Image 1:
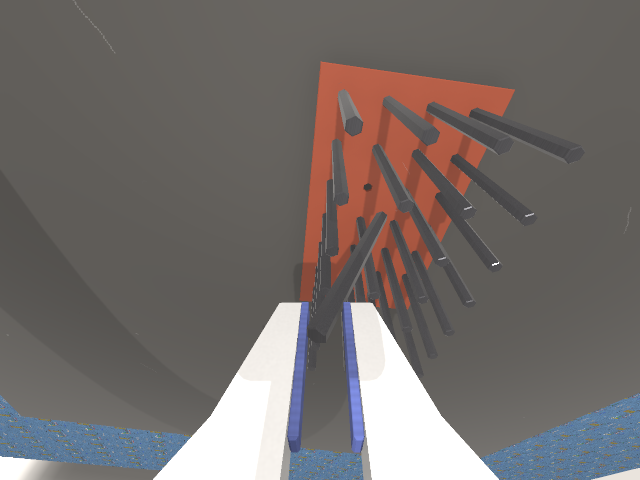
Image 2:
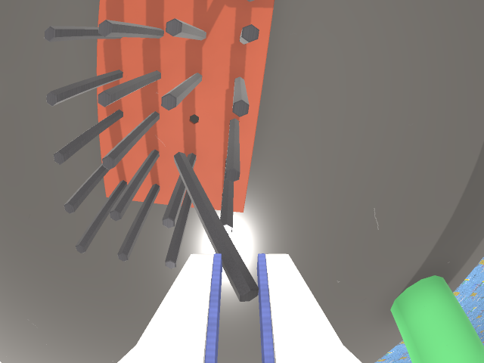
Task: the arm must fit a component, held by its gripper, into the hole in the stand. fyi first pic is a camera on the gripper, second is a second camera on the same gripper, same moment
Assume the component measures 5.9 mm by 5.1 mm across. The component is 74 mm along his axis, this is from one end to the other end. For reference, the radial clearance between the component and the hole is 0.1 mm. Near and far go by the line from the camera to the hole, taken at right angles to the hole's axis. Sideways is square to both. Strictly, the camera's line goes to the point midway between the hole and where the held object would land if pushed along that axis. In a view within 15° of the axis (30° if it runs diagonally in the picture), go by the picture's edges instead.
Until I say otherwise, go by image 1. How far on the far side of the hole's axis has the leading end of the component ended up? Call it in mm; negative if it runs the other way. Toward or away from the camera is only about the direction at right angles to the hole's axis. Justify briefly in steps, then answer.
Image 1: tip at [381, 216], hole at [367, 187]
Image 2: tip at [179, 157], hole at [194, 119]
Let g be the gap along the axis, d the offset away from image 1's camera, and s the offset to the right in image 1
s ≈ 2.5 mm
In image 1 it looks 15.1 mm out along the axis: 0.45 g + 0.89 d - 0.02 s = 15.1
In image 2 it looks 17.8 mm out along the axis: 0.3 g - 0.58 d + 0.76 s = 17.8
Solving: g = 43.4 mm, d = -4.9 mm
Final answer: -4.9
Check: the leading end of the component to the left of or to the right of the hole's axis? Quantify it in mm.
right, 2.5 mm
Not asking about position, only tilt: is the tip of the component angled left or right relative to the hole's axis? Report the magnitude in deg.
right, 19°
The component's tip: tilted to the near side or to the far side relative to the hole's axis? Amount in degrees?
far side, 15°
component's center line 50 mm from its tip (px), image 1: [347, 278]
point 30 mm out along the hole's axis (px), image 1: [374, 212]
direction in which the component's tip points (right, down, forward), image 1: [0.39, -0.45, 0.80]
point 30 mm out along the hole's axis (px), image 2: [185, 135]
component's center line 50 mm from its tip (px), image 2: [216, 233]
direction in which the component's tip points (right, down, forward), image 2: [-0.39, -0.53, 0.75]
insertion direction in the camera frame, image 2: [-0.01, -0.48, 0.88]
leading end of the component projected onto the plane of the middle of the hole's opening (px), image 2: [193, 128]
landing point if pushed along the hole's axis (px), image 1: [369, 179]
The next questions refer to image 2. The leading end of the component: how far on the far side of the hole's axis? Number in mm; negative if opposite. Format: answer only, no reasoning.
5.0
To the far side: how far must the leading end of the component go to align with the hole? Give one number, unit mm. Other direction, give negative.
-5.0
